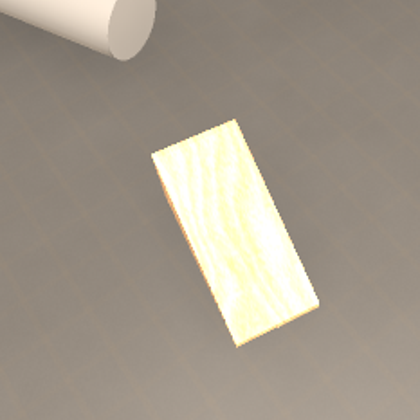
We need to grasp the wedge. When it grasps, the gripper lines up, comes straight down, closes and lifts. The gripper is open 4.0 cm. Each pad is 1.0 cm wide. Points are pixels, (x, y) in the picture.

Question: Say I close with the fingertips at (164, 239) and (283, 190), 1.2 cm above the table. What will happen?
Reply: It's held firmly, and lifts cleanly.
